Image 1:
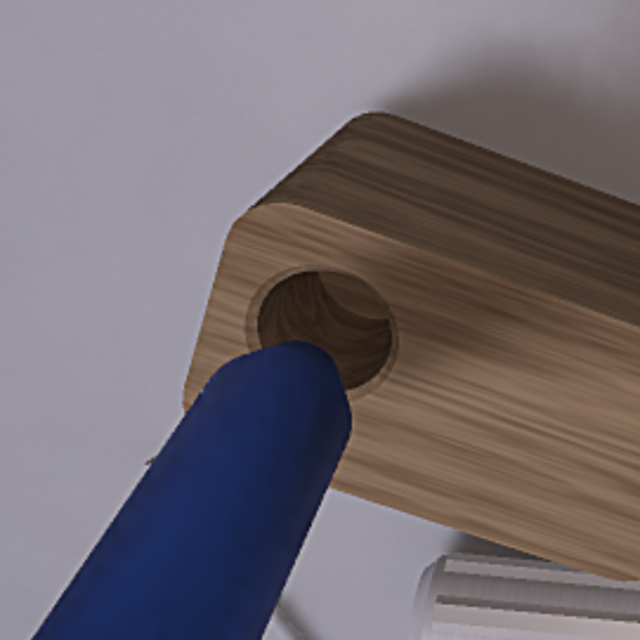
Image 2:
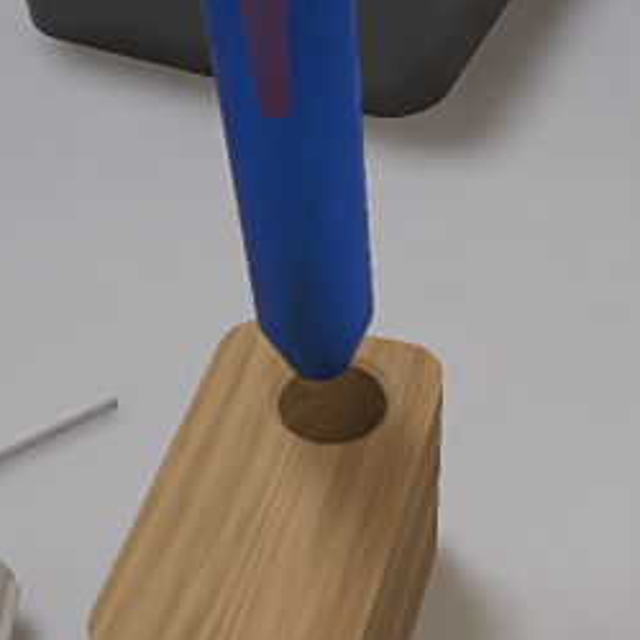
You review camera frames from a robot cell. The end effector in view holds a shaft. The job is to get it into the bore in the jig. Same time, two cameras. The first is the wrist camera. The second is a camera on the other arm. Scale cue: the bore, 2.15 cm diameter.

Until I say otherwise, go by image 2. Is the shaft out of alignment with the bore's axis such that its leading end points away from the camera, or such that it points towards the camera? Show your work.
Leading end at [320, 356]
50 mm back along its center line: [295, 147]
If it were straight, that would be at [305, 133]
The difference has a component of 12.3 px towards the camera
At about 3.9 px/mm, that's 12.3 / 3.9 = 3.2 mm
Its back end leans asin(3.2 / 50) = 4° that way, so its leading end points away from the camera
So: Away

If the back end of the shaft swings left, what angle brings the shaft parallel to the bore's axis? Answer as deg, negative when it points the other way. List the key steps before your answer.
Leading end at [320, 356]
50 mm back along its center line: [295, 147]
If it were straight, that would be at [305, 133]
The difference has a component of 10.6 px left
At about 6.38 px/mm, that's 10.6 / 6.38 = 1.7 mm
Its back end leans asin(1.7 / 50) = 2° that way, so its leading end points right
So: -2

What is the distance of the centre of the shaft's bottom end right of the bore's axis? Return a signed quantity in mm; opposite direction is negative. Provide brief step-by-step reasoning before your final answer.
Leading end at [320, 356], bore at [332, 397]
Gap along the axis ≈ 11.4 mm
Pushed straight in, it lands at [323, 397]
Its miss has a component of 8.7 px left
Scale that way ≈ 5.14 px/mm
Offset = 8.7 / 5.14 = 1.7 mm
So: -1.7
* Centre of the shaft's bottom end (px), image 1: [299, 376]
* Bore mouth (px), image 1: [322, 335]
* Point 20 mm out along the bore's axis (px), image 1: [280, 390]
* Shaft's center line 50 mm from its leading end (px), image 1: [190, 571]
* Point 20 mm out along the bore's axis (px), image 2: [327, 323]
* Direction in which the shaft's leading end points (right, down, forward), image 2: [0.04, 0.57, 0.82]
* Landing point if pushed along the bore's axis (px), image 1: [322, 345]
